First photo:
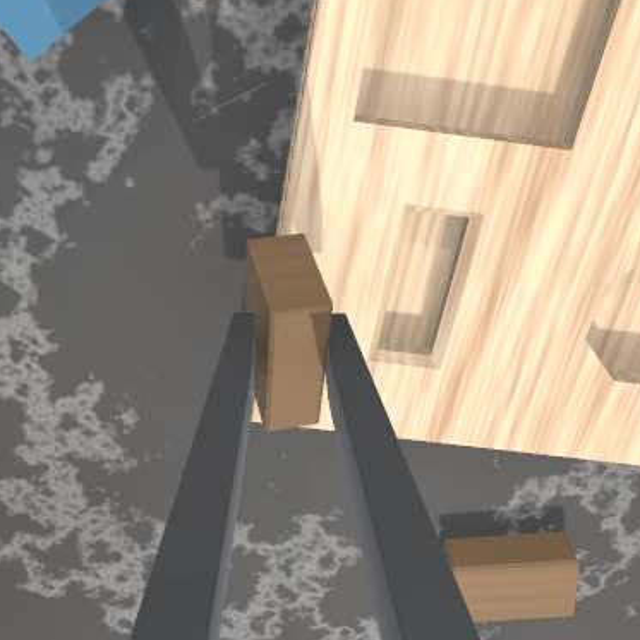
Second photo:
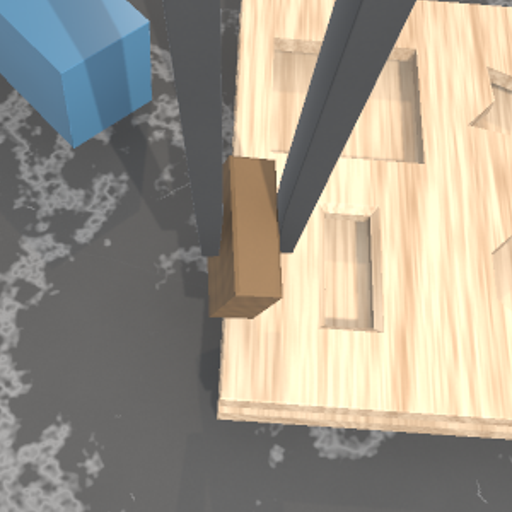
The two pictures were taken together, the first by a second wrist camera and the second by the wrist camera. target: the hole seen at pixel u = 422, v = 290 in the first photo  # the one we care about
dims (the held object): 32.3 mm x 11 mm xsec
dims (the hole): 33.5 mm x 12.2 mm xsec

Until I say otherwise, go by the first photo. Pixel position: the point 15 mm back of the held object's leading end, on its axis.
(289, 350)
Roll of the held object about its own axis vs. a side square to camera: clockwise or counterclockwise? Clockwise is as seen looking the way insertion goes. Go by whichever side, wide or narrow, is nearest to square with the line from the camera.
clockwise
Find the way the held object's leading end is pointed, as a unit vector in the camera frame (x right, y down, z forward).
[-0.21, -0.64, 0.74]
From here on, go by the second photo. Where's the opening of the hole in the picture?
(349, 264)
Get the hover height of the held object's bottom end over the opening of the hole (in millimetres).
4.9
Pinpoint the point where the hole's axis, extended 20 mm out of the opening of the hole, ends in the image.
(368, 219)
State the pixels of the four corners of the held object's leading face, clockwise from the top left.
(207, 194), (243, 197), (248, 316), (211, 315)
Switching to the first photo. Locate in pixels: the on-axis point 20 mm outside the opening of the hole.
(441, 343)
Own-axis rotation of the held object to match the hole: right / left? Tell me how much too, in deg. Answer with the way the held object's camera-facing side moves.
8° right
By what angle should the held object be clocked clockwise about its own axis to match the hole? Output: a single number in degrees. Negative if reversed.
8
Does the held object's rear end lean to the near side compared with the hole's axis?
no
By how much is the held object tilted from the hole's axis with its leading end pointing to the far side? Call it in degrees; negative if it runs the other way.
-16
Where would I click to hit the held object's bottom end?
(271, 296)
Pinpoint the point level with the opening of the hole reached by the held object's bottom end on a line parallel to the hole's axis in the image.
(271, 284)
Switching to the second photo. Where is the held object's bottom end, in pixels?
(227, 254)
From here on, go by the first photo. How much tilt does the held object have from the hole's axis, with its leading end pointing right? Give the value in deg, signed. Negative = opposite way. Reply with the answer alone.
-10
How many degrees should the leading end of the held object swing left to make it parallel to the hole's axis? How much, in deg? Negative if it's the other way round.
-10
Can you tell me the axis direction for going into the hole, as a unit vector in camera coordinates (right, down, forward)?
[0.01, -0.45, 0.89]
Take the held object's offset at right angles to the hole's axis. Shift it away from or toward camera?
Away
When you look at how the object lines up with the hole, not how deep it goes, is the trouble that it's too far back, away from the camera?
No
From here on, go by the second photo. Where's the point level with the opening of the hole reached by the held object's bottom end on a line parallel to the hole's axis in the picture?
(226, 265)
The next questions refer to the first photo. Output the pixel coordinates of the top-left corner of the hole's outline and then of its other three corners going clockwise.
(411, 213), (472, 221), (433, 361), (377, 354)
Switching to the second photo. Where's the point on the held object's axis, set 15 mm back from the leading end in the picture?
(247, 234)
